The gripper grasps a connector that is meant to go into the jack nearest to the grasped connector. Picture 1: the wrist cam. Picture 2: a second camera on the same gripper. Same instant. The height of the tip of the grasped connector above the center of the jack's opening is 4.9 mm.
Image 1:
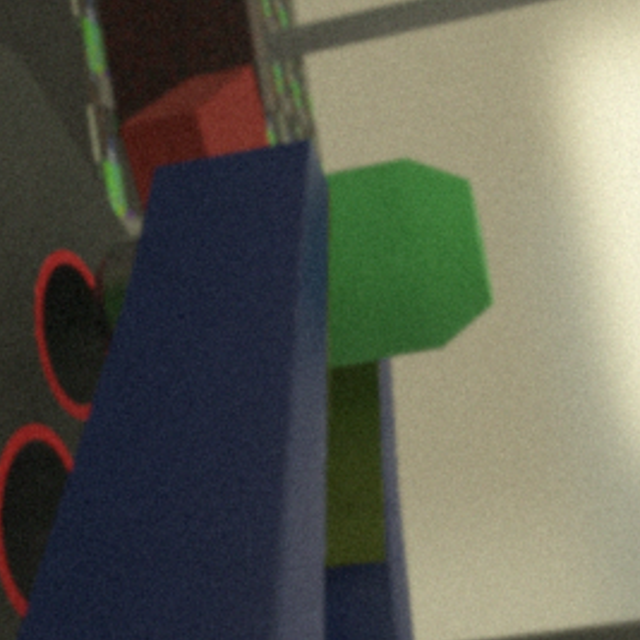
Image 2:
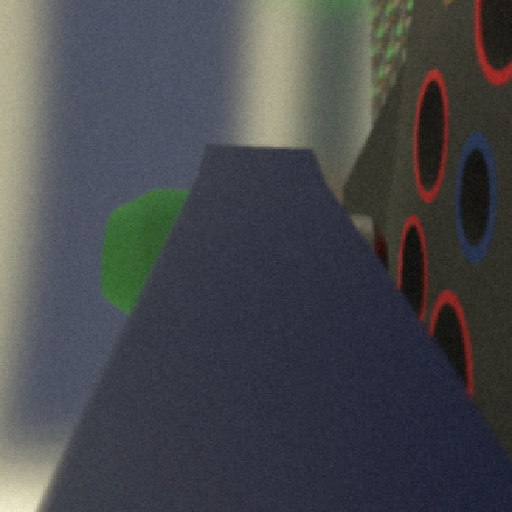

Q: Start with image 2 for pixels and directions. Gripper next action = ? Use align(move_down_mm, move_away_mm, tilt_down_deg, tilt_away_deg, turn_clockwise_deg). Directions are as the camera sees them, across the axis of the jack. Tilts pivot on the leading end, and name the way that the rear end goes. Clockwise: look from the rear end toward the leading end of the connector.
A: align(1.4, -2.4, 0, 0, 0)
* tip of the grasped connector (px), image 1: (113, 310)
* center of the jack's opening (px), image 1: (75, 333)
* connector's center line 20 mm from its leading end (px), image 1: (262, 282)
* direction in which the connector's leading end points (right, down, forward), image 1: [-0.97, 0.19, 0.16]
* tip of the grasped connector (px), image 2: (381, 268)
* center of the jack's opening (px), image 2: (411, 277)
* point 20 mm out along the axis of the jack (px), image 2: (296, 271)
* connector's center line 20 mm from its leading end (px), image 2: (269, 262)
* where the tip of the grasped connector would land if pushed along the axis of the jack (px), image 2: (408, 269)
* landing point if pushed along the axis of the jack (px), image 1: (78, 316)
